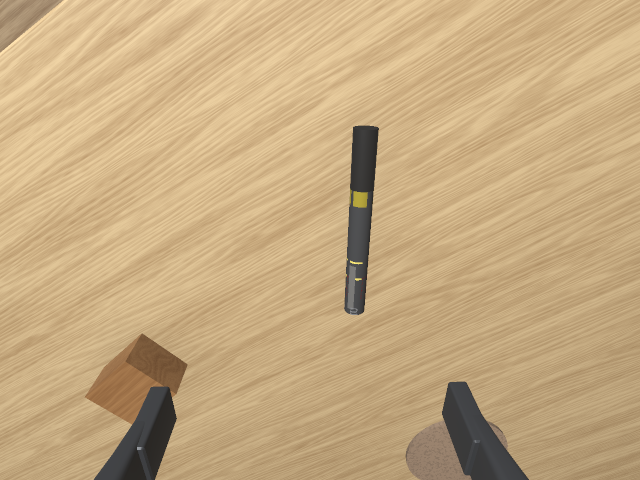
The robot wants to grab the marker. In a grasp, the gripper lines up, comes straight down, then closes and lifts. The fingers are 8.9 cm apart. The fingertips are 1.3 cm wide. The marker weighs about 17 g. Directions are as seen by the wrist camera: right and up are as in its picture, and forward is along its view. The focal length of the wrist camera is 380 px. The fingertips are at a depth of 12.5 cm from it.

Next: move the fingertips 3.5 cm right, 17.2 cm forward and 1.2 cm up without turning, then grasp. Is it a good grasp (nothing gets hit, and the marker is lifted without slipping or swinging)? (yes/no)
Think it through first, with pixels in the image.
Open fingertips: (304, 292) and (417, 291)
Their height above the table: 0.6 cm
Way in: clear.
The fingers overlap it by 1.0 cm from their tips.
Width at the pads: 1.5 cm
Once gripped, the pads press on it head-on.
Weight: about 17 g
Center of mass: (359, 228), 5.6 cm horizontally from the middle of where it's gripped
The pads can hold that.
Answer: yes

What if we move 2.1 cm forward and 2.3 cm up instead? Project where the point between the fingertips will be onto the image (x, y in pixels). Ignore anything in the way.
(311, 318)

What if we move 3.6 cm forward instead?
(312, 364)

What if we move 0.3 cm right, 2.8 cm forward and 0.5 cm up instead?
(318, 358)

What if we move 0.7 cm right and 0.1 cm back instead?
(333, 400)

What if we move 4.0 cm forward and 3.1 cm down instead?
(312, 431)

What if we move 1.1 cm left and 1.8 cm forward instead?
(282, 379)

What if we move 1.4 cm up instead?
(310, 359)
